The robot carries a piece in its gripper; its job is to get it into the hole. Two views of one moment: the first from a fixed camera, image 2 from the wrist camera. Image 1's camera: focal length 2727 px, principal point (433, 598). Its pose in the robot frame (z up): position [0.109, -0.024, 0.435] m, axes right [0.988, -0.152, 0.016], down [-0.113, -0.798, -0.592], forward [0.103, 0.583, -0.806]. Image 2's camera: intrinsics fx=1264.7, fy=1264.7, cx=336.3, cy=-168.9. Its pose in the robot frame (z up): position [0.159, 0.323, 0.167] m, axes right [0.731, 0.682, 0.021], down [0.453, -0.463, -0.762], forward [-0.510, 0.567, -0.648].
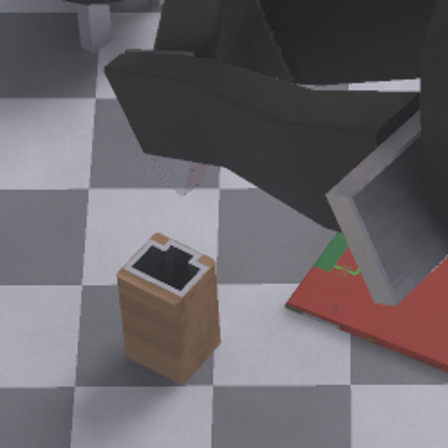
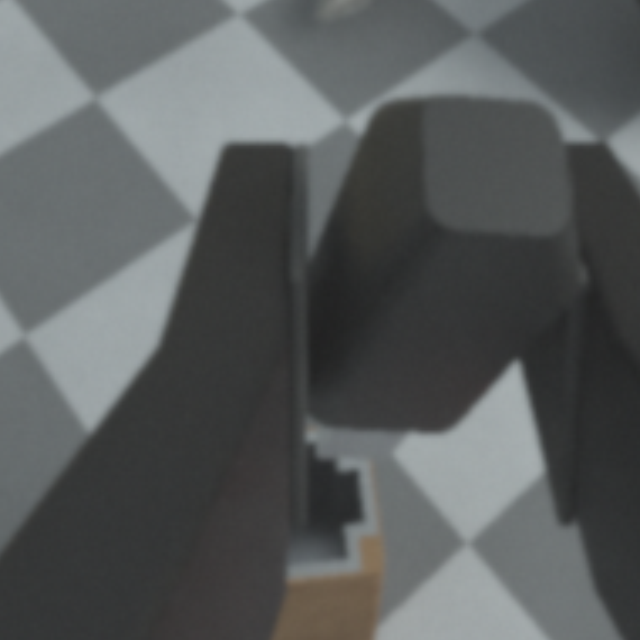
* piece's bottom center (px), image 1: (170, 172)
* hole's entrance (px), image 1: (166, 268)
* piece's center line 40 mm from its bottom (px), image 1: (207, 22)
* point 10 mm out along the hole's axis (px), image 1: (163, 234)
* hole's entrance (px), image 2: (308, 501)
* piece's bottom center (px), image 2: (351, 392)
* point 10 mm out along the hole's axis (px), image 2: (308, 460)
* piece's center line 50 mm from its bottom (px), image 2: (488, 172)
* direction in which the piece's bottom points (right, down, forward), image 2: [-0.17, 0.62, 0.76]
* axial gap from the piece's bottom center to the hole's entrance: 24.0 mm
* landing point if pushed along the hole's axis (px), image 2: (344, 499)
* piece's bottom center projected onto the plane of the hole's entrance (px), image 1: (178, 256)
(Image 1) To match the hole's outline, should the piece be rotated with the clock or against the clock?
against
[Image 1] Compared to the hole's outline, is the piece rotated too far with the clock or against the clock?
with
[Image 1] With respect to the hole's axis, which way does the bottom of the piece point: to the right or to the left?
left
